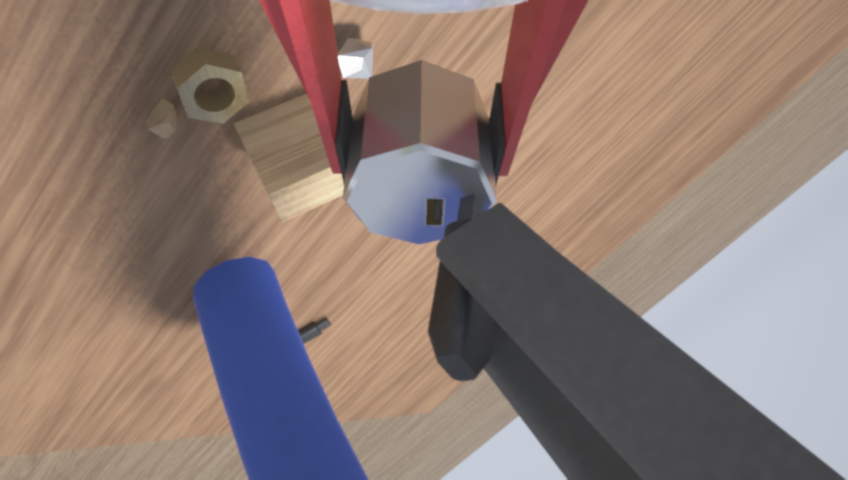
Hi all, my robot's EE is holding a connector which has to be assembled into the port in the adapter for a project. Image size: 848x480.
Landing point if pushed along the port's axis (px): (476, 204)
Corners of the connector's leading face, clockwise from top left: (459, 197), (474, 193), (492, 222), (477, 226)
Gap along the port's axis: 2 mm
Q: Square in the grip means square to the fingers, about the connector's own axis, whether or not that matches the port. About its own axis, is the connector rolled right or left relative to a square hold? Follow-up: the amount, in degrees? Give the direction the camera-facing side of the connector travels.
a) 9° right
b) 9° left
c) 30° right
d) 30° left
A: d
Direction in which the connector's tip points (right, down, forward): [0.15, -0.74, 0.66]
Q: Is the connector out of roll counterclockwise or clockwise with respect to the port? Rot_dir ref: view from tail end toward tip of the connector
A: Counterclockwise
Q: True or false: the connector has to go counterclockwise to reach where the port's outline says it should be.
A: False.
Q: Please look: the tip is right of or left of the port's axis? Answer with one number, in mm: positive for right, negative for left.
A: 12
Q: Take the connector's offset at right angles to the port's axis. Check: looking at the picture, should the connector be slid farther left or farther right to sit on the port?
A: Farther left
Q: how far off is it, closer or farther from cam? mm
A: closer, 3 mm
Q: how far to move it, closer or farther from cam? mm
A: farther, 3 mm
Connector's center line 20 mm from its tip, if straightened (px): (480, 270)
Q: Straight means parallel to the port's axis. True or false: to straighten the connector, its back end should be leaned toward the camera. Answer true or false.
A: false
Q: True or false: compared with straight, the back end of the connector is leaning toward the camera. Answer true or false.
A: true
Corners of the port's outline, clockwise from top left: (426, 198), (443, 198), (442, 225), (425, 225)
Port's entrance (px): (434, 212)
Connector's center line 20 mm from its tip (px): (469, 265)
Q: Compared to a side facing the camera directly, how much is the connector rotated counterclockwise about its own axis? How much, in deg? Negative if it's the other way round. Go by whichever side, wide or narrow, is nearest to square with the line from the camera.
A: 29
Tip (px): (476, 210)
